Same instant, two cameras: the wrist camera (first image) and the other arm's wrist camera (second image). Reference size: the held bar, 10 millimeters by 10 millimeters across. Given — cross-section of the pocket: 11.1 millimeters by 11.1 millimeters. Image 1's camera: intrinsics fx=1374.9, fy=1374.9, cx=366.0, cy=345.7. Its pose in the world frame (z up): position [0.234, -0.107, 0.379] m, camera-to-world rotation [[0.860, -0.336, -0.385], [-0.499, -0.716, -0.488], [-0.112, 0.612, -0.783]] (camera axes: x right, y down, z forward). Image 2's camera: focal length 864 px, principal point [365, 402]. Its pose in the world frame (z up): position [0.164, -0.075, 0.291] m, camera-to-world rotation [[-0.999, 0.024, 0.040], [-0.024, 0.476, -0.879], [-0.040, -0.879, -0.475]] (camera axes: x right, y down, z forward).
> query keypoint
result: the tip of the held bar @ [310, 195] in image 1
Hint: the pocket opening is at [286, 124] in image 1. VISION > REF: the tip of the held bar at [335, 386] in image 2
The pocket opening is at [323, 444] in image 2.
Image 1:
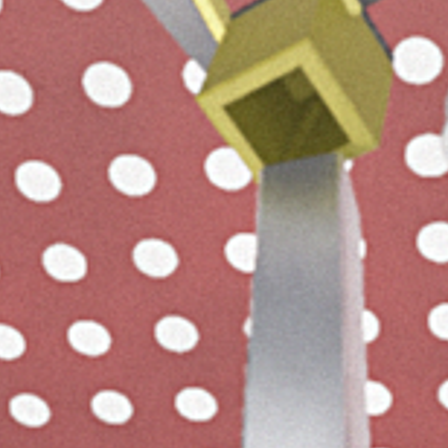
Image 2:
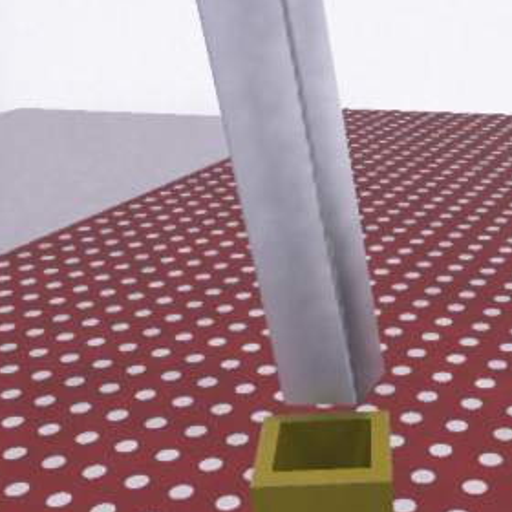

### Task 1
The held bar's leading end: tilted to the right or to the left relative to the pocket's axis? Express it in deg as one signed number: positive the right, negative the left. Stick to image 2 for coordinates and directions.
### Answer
5.9

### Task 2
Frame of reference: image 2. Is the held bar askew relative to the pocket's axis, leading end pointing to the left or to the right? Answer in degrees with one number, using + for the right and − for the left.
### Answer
5.9

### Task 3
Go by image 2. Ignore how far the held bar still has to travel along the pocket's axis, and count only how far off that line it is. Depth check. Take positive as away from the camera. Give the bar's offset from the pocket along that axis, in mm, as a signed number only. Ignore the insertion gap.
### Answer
+8

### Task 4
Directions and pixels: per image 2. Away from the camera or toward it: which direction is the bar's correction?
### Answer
Toward the camera.

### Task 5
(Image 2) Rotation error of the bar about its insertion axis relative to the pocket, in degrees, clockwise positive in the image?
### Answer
+19.5

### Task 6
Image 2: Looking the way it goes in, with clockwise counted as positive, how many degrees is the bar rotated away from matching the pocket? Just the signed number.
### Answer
+19.5

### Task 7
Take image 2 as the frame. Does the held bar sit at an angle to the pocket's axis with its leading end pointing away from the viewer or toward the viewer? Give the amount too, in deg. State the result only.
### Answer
Toward, 4.5 deg

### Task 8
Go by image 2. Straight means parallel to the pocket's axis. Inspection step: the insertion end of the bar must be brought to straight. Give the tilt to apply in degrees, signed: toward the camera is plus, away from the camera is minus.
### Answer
-4.5°
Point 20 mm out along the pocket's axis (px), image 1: [258, 215]
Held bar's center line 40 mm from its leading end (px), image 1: [308, 419]
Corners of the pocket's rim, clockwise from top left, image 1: [220, 106], [300, 64], [352, 141], [273, 180]
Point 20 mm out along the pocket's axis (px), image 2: [309, 282]
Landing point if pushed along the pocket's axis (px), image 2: [337, 410]
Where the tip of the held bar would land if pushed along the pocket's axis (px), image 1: [313, 181]

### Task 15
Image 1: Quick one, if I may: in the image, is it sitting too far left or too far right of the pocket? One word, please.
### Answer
right

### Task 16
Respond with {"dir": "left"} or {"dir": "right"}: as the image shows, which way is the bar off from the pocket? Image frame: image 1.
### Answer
{"dir": "right"}
